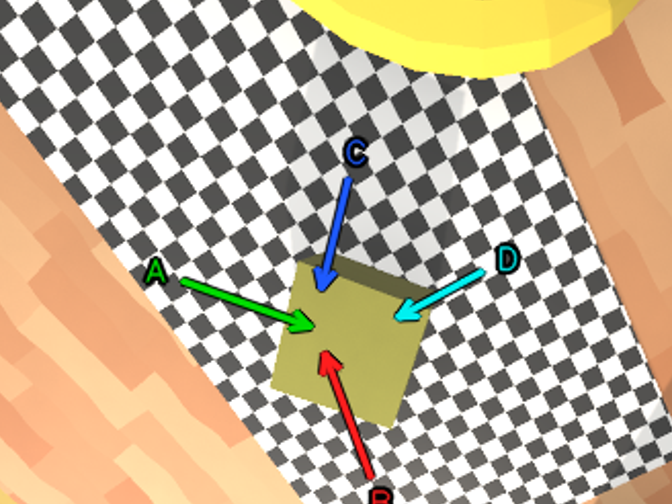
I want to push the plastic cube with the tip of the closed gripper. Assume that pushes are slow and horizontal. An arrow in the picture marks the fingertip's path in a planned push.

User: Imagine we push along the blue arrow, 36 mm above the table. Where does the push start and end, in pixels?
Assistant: From (348, 179) to (321, 287)

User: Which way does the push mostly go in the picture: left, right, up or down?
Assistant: down

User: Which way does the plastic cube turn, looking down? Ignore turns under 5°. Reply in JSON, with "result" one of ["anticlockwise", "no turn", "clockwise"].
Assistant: {"result": "anticlockwise"}
